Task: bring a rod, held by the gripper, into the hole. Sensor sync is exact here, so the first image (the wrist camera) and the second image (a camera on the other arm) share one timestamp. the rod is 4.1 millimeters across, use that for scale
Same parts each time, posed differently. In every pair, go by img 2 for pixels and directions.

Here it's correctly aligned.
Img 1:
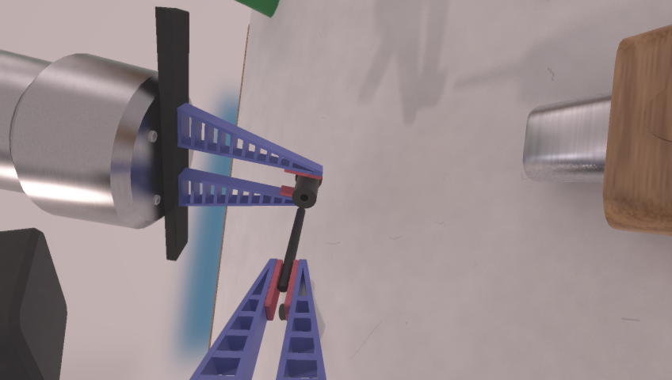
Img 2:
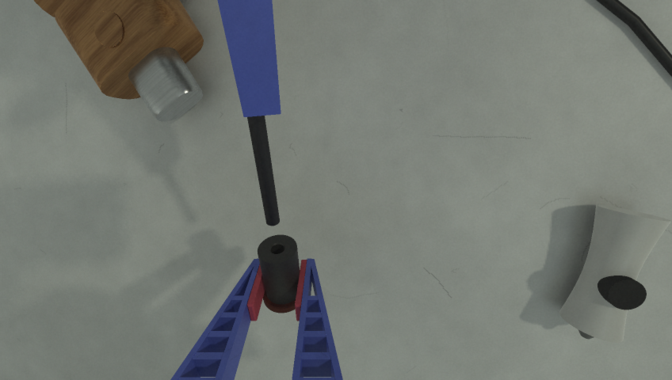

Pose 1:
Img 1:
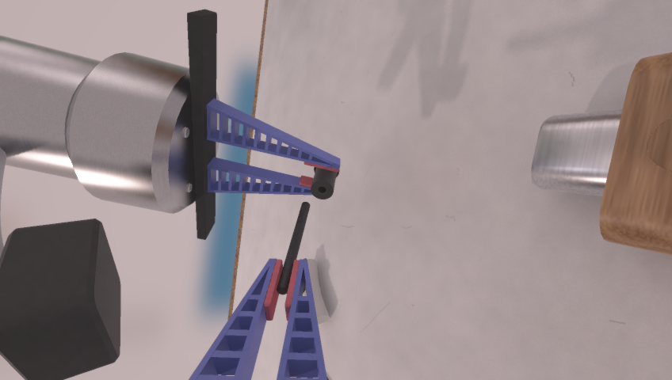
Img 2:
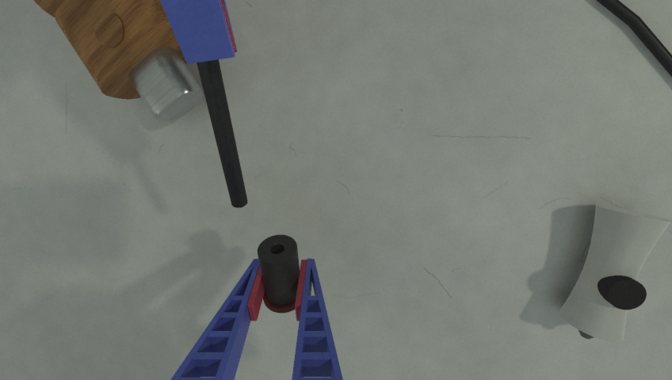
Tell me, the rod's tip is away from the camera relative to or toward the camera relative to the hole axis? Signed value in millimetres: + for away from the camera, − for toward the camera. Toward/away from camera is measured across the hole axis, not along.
-4
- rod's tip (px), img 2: [240, 204]
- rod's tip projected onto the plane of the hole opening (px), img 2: [253, 262]
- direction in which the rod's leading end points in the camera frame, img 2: [-0.01, 0.83, 0.56]

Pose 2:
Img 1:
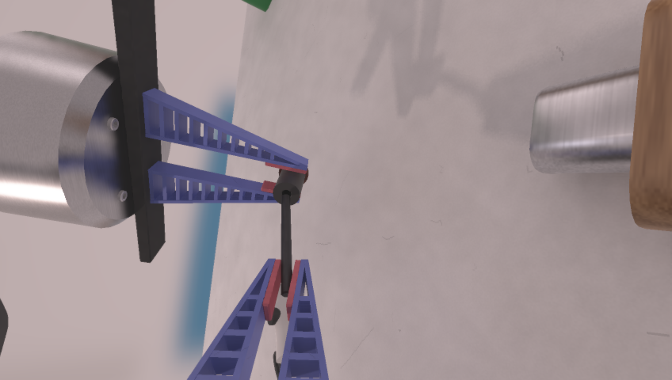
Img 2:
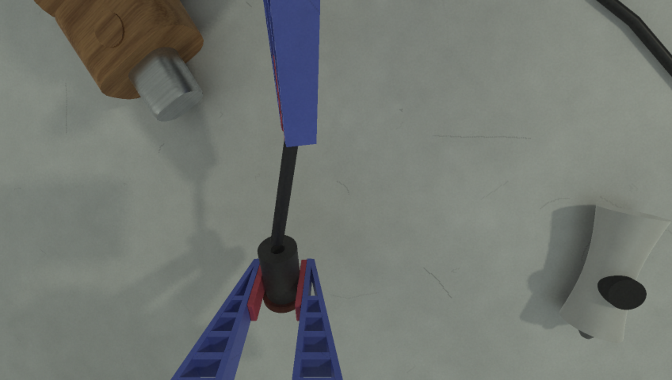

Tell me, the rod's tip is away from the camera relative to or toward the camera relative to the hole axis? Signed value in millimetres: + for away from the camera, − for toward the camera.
0
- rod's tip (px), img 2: [276, 243]
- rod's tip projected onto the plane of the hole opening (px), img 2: [277, 248]
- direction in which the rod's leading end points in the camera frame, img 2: [-0.20, 0.91, 0.36]

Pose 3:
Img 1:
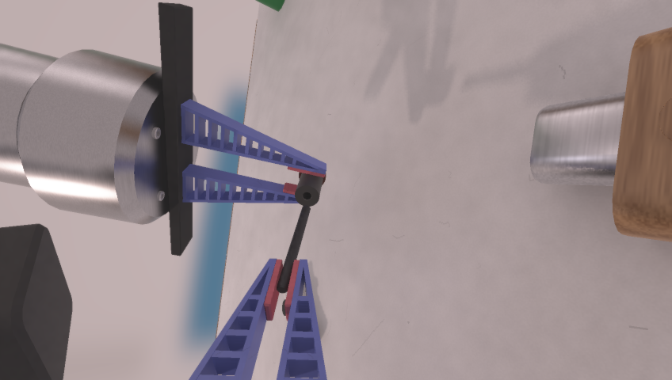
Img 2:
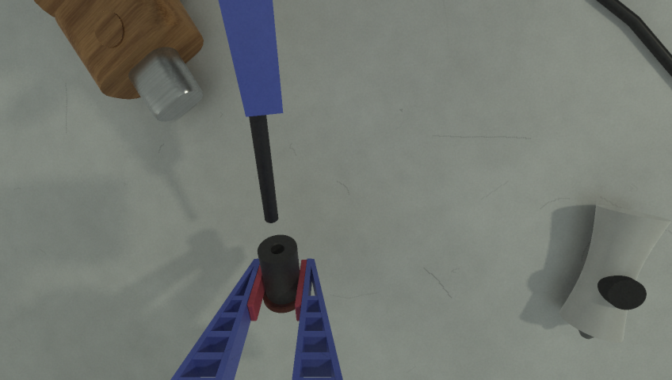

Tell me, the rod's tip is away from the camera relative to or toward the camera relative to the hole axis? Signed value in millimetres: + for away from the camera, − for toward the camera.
1
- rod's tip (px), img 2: [271, 219]
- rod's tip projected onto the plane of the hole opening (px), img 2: [276, 245]
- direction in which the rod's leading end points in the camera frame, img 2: [-0.03, 0.81, 0.58]

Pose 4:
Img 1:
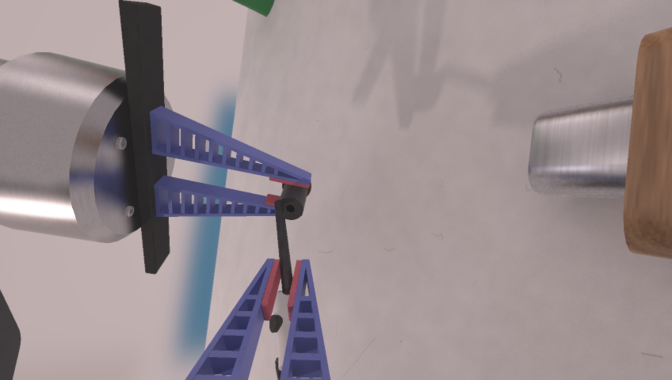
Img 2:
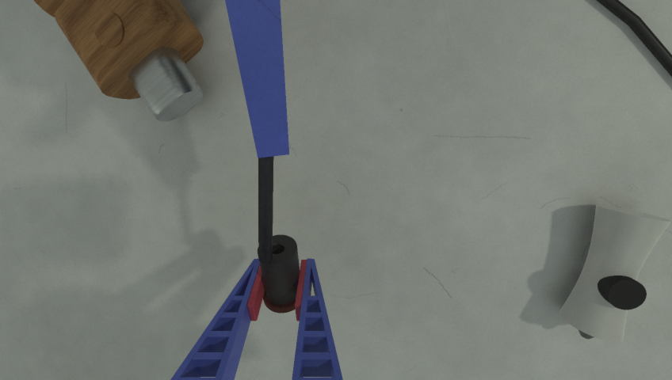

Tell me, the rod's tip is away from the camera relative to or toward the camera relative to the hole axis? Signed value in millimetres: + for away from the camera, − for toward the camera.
-5
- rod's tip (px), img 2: [265, 260]
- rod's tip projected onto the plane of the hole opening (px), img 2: [265, 261]
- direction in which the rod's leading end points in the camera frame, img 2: [-0.08, 0.95, 0.31]
